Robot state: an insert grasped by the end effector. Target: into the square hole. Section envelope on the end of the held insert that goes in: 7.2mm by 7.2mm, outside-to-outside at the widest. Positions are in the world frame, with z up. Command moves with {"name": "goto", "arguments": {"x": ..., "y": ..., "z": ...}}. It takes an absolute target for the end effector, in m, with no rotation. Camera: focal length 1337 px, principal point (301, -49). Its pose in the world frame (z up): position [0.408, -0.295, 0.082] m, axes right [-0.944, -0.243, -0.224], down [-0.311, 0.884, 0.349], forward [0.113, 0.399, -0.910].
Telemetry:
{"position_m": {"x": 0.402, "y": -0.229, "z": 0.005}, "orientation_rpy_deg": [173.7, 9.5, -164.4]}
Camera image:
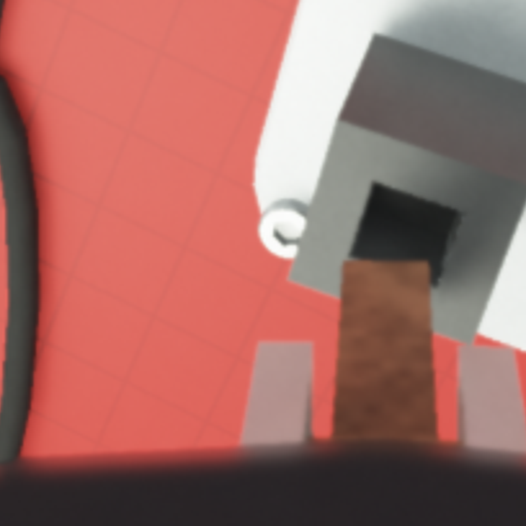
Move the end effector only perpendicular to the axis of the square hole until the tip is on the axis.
{"name": "goto", "arguments": {"x": 0.402, "y": -0.233, "z": 0.005}}
